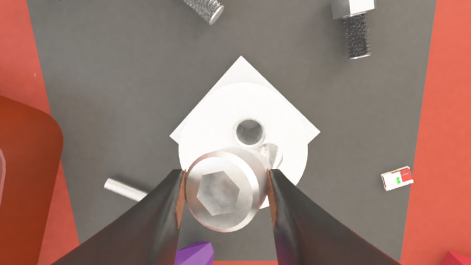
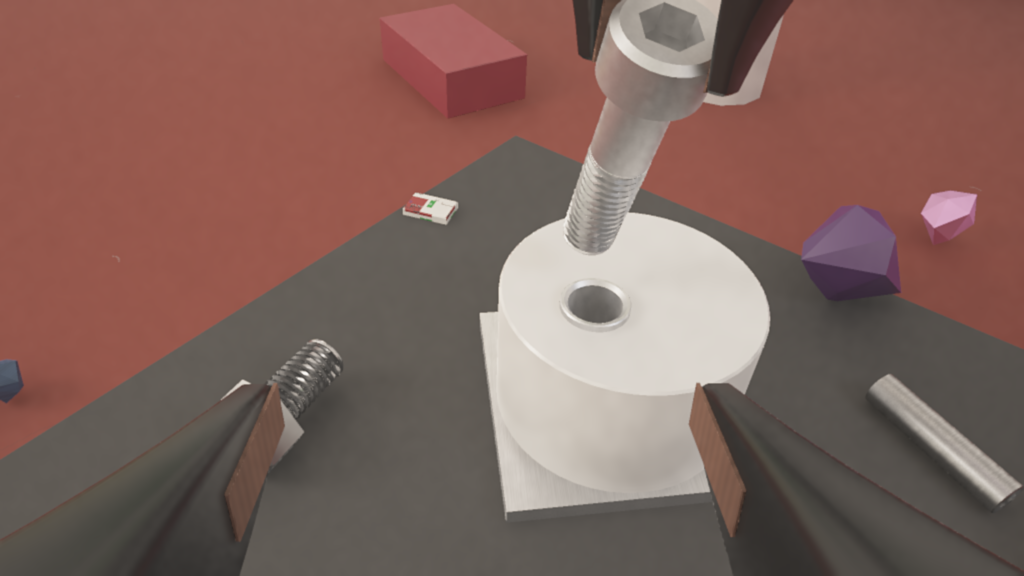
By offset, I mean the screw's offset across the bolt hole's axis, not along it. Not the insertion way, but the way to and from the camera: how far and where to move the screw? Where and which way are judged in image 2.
18.0 mm closer to the camera
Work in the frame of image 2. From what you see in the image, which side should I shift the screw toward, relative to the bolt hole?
The right
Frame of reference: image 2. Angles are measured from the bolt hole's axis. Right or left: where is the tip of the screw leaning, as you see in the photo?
left
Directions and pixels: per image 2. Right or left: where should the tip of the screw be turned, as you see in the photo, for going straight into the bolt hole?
right
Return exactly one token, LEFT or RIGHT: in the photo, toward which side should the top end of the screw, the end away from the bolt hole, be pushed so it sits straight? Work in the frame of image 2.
LEFT
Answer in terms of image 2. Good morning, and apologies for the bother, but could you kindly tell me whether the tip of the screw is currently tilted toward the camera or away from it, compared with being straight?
Away
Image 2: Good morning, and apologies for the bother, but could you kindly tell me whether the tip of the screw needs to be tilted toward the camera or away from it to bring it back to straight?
Toward
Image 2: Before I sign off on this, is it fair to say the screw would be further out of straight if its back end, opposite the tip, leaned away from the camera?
No
